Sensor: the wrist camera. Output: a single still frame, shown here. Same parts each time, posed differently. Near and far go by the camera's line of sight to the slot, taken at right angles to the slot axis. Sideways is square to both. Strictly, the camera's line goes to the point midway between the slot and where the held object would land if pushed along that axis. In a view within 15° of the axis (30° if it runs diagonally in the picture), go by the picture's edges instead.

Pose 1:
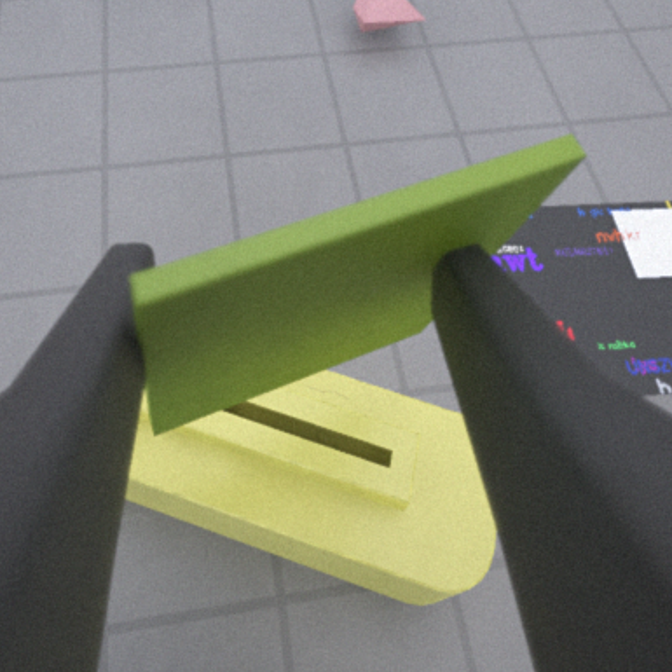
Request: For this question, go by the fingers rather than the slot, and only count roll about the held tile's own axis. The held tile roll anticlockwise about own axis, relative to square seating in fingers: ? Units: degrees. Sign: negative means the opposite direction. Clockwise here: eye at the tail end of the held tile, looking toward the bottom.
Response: 20
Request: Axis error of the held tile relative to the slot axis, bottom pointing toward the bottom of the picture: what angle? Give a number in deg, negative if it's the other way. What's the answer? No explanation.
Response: -4
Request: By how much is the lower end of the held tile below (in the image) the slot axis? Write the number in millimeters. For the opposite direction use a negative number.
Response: -0.3
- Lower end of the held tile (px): (291, 373)
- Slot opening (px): (268, 417)

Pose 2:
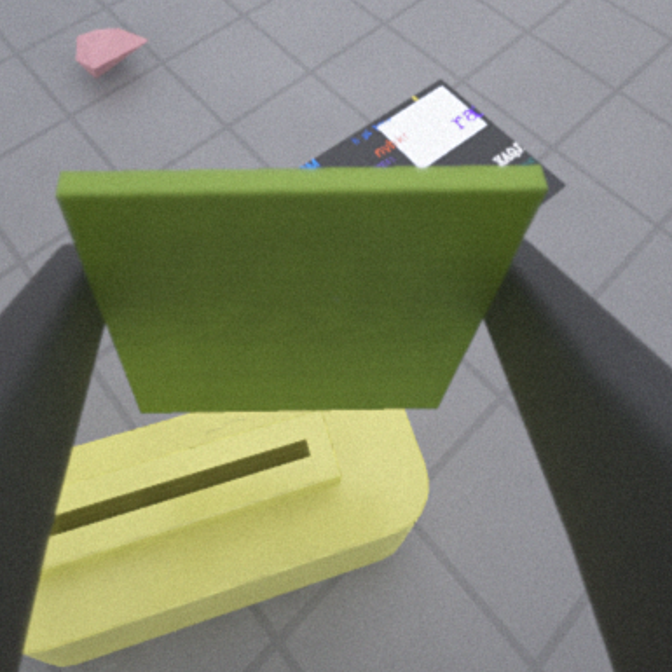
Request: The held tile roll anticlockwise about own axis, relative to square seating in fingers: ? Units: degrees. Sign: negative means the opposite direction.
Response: 0
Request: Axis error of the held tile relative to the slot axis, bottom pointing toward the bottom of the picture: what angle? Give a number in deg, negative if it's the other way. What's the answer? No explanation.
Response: 0
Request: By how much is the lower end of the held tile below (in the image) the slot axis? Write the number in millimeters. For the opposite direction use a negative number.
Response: -6.0
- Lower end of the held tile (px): (289, 402)
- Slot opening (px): (183, 485)

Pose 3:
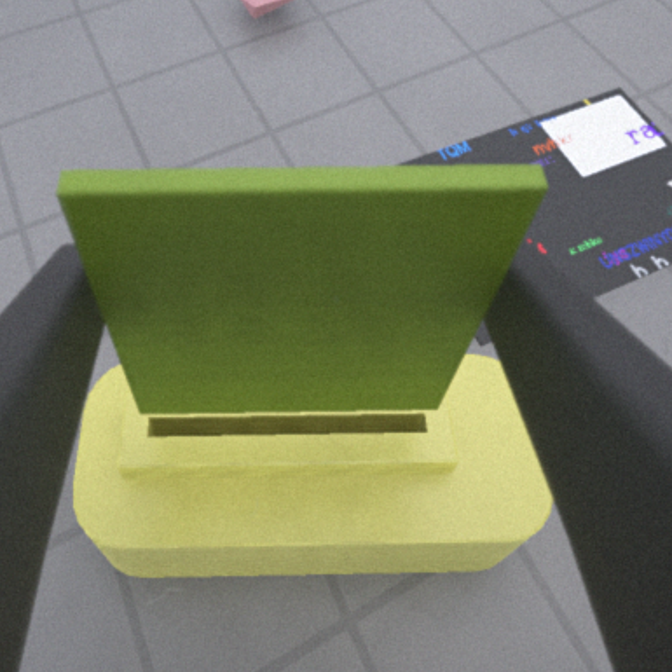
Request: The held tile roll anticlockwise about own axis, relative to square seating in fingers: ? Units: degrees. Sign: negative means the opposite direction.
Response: 0
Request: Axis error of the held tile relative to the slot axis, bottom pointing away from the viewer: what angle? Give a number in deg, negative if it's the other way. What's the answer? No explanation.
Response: 0
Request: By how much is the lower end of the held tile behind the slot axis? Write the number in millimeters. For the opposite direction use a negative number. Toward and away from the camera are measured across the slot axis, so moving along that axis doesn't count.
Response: 0.0
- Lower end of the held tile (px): (288, 403)
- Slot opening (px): (287, 424)

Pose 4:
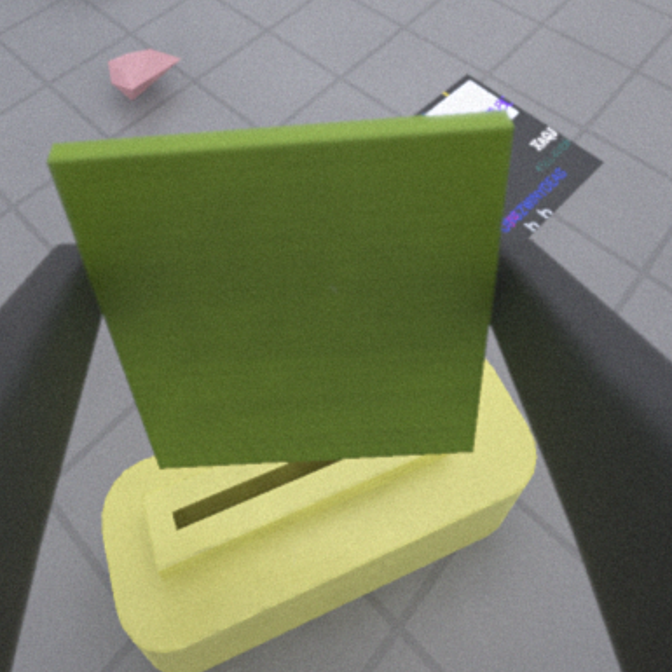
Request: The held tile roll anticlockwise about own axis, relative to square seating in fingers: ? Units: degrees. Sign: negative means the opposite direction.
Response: -1
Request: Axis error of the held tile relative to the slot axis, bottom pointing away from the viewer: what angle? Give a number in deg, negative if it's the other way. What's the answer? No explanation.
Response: -8
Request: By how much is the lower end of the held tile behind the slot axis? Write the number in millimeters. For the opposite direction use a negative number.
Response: -6.1
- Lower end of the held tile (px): (314, 452)
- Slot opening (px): (300, 467)

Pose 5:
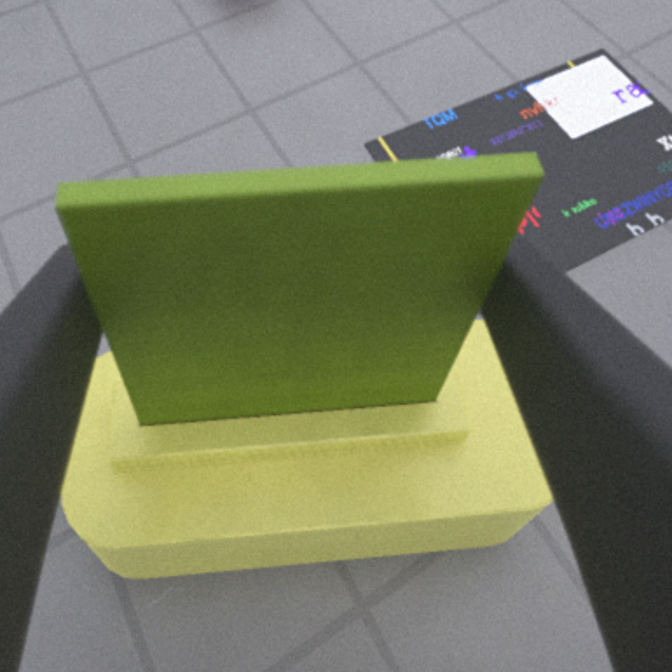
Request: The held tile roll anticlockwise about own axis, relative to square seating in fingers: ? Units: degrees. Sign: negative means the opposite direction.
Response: 4
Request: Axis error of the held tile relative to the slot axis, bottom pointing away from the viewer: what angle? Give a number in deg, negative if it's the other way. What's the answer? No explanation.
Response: 0
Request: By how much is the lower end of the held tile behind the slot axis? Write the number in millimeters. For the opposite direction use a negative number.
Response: 0.0
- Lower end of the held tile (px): (288, 403)
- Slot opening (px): (288, 403)

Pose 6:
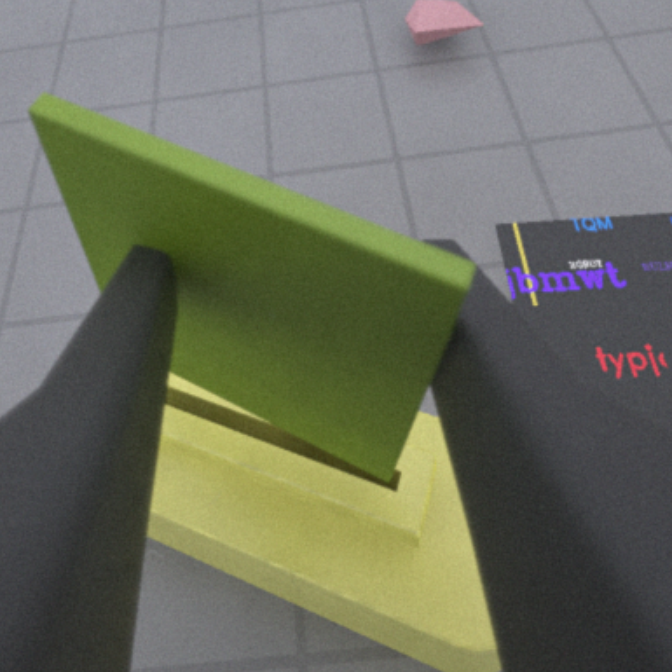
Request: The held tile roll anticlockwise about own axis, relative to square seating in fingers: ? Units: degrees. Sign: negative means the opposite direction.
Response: -26
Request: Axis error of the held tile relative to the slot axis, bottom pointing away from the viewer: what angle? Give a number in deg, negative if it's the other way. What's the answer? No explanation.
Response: 7
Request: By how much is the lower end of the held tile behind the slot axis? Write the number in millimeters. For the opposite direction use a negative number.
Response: 0.1
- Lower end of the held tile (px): (251, 403)
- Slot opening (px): (262, 430)

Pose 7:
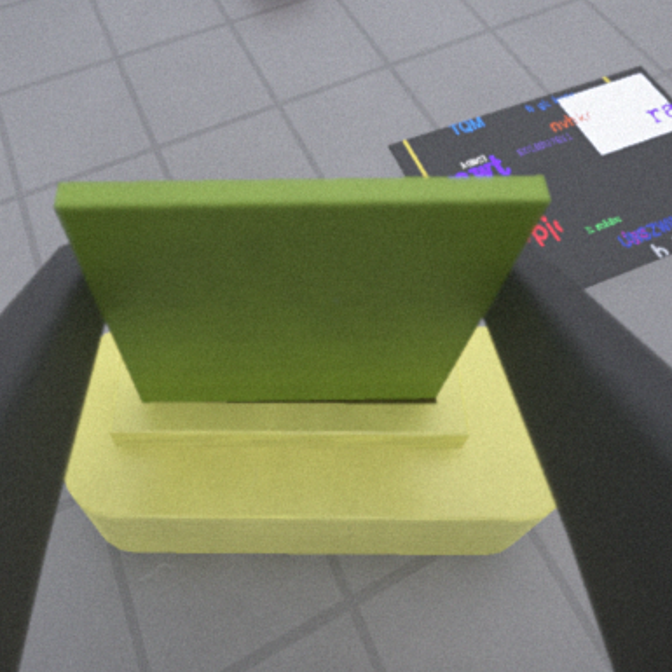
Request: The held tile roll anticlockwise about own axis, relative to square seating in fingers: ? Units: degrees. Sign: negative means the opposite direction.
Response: 0
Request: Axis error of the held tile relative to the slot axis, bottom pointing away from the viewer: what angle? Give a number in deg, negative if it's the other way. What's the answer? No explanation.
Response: 3
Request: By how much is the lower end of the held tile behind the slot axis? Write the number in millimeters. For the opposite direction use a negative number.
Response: 0.1
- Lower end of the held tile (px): (289, 391)
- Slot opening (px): (289, 393)
